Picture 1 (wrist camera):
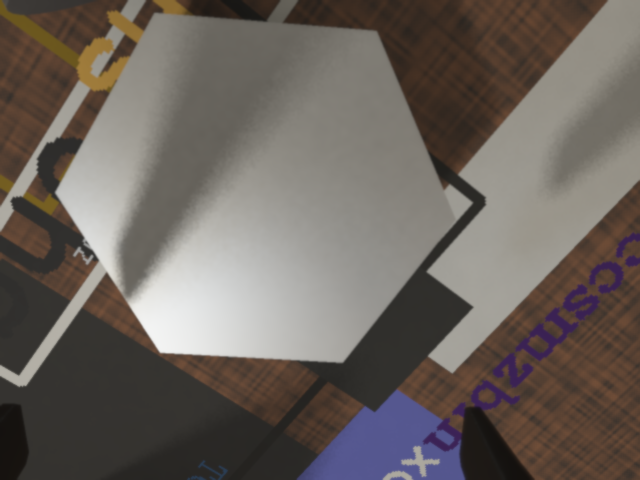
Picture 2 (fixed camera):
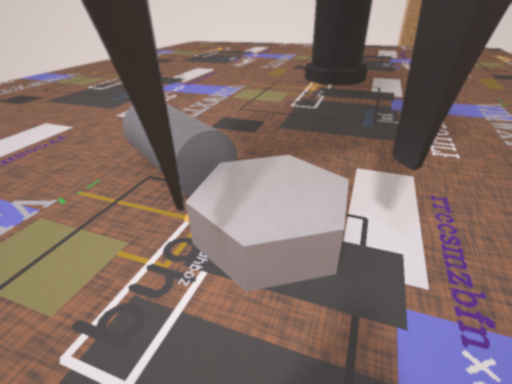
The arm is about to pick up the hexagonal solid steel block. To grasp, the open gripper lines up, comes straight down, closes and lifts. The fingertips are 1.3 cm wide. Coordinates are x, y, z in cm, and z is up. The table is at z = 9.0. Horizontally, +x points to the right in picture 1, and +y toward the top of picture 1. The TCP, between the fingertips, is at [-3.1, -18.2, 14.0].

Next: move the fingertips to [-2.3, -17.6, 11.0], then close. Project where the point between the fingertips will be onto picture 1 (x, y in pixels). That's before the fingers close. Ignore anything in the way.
[296, 323]

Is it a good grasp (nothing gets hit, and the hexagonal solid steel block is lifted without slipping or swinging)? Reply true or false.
false

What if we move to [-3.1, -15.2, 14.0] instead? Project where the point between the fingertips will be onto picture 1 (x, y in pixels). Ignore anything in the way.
[237, 272]
